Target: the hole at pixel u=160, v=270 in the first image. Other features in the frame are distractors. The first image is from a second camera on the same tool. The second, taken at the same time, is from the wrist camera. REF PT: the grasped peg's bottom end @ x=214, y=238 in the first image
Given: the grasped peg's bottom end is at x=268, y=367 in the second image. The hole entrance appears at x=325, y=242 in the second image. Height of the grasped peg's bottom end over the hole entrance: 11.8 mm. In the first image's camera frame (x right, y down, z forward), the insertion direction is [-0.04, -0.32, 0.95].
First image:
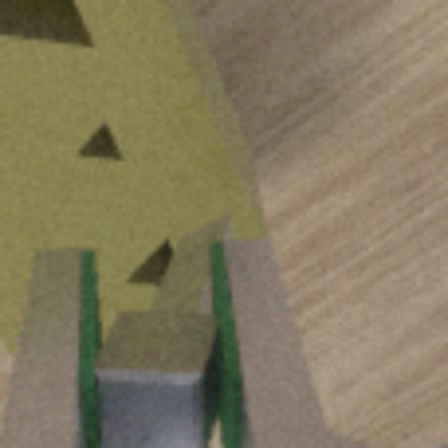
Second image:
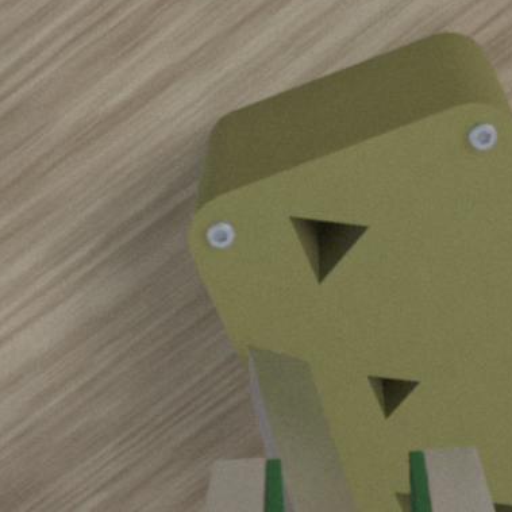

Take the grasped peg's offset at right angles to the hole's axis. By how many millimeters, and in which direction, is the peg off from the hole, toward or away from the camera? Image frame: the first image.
13 mm toward the camera

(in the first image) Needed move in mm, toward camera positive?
-13 mm

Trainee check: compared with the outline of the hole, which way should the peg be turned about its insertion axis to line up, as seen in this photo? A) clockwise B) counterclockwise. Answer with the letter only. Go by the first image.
B

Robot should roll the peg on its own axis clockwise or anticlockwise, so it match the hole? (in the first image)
anticlockwise

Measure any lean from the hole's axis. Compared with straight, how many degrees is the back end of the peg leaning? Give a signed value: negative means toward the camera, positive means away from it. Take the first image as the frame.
-12°

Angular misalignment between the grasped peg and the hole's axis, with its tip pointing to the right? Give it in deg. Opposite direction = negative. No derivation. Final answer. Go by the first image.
11

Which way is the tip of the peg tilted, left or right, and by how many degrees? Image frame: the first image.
Right, 11 degrees
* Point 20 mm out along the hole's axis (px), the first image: x=165, y=338
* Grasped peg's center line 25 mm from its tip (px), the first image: x=191, y=302
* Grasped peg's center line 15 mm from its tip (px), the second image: x=289, y=440
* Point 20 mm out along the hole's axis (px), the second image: x=328, y=304
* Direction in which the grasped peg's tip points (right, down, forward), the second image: [-0.25, -0.48, 0.84]
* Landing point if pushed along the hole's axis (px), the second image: x=270, y=328
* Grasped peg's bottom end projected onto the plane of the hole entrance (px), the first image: x=209, y=201

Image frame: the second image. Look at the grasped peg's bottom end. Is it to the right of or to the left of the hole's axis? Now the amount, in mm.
8 mm left

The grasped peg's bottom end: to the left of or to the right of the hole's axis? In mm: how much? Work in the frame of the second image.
8 mm left

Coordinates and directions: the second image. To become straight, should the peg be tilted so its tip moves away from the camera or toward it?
It should be tilted so its tip moves away from the camera.

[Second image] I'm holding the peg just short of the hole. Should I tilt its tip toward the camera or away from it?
Away from the camera.
